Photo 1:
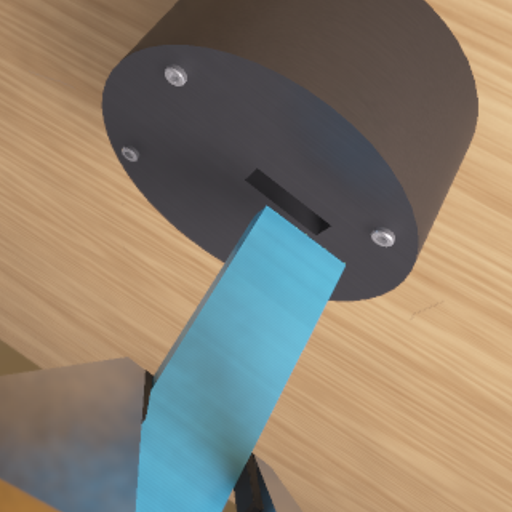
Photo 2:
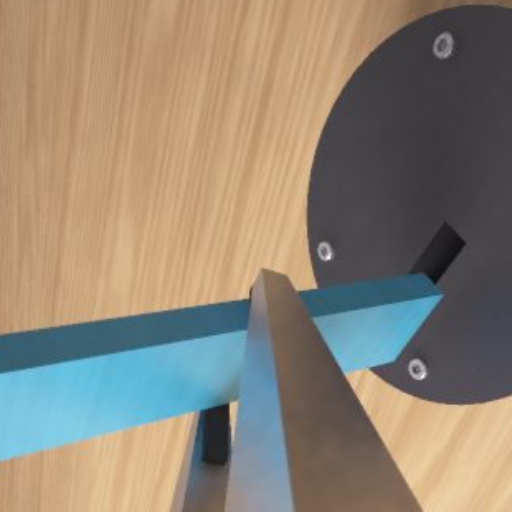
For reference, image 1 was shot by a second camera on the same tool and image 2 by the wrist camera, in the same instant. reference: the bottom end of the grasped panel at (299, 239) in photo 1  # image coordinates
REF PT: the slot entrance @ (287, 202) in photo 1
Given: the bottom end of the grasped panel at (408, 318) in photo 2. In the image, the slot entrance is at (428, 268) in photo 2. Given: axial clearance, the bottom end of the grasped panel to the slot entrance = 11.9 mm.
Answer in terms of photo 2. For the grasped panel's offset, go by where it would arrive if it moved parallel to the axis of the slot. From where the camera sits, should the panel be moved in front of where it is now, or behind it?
behind

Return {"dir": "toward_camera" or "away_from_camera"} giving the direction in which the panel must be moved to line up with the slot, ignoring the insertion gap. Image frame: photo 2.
{"dir": "away_from_camera"}

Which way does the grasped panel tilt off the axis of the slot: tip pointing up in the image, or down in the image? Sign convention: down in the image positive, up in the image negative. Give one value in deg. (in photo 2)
-1

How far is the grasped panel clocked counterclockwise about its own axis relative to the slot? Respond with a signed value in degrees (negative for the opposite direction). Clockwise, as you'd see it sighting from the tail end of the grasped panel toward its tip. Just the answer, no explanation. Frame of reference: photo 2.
1

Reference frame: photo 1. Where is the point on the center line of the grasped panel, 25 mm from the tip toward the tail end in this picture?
(246, 332)

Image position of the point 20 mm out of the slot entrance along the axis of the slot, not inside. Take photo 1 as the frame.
(247, 265)

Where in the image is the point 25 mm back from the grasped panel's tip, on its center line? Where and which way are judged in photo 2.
(325, 335)

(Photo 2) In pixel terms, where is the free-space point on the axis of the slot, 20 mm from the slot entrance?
(368, 275)

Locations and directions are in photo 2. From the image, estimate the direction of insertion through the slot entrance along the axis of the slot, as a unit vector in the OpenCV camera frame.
[0.80, -0.13, 0.58]

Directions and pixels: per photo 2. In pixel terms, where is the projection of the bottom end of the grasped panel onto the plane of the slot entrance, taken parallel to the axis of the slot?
(443, 313)

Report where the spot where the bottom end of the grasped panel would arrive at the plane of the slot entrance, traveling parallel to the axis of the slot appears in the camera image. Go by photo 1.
(322, 200)
